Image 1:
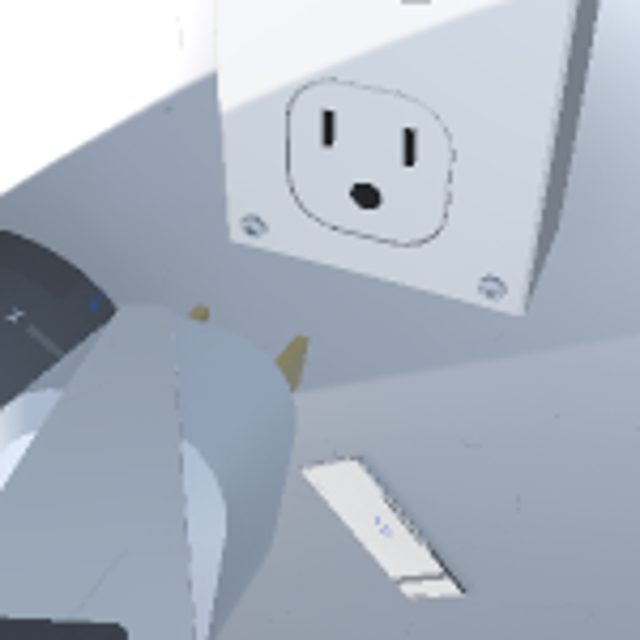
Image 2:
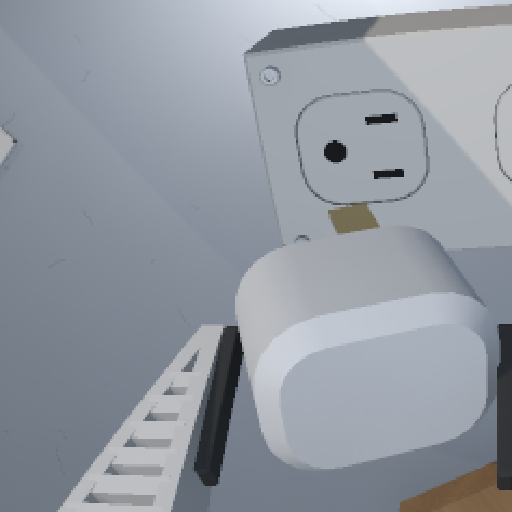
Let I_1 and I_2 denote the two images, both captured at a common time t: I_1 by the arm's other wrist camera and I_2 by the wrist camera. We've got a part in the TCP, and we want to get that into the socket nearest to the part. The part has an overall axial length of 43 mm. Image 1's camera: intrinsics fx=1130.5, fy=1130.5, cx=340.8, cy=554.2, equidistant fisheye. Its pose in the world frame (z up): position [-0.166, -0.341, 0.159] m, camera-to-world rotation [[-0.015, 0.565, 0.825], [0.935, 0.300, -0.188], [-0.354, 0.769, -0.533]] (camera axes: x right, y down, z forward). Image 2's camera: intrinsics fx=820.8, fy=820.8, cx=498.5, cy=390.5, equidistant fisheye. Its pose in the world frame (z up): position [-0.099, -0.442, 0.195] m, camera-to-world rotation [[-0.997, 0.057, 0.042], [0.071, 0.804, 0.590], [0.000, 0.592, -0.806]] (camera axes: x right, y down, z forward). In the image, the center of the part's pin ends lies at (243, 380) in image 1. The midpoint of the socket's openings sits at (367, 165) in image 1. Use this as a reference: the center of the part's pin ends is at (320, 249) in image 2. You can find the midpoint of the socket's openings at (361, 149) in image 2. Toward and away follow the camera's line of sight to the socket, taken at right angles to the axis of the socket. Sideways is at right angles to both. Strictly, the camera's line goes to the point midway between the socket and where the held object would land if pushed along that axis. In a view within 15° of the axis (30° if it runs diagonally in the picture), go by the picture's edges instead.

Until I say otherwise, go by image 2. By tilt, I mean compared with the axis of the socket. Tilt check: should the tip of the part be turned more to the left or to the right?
right
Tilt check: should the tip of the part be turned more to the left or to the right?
right
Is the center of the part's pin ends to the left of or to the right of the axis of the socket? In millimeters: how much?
0 mm
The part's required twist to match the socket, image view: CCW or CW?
CCW
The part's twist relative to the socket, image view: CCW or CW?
CW
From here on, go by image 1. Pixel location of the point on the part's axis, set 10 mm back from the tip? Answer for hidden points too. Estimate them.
(213, 414)
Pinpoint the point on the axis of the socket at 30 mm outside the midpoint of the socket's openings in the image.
(290, 288)
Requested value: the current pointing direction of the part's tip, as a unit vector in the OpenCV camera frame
[0.28, -0.52, 0.81]
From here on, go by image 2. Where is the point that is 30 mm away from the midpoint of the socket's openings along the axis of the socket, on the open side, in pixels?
(337, 203)
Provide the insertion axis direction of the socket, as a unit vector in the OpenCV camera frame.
[0.00, -0.59, 0.81]
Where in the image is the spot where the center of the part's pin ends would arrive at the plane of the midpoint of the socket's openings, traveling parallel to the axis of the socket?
(362, 153)
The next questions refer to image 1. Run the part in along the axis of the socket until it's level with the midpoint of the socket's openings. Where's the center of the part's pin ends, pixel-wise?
(373, 167)
